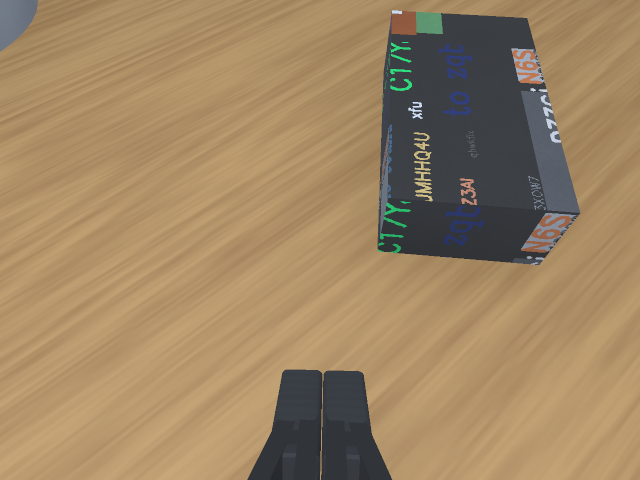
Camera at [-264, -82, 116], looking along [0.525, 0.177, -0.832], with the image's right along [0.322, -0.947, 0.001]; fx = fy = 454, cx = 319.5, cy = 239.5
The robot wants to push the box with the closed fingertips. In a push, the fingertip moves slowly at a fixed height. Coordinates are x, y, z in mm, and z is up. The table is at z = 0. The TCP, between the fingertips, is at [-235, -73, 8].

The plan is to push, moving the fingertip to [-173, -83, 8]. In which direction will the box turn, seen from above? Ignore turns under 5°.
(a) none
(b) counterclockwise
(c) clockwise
a

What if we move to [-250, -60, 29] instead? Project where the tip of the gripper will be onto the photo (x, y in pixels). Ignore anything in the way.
[232, 409]
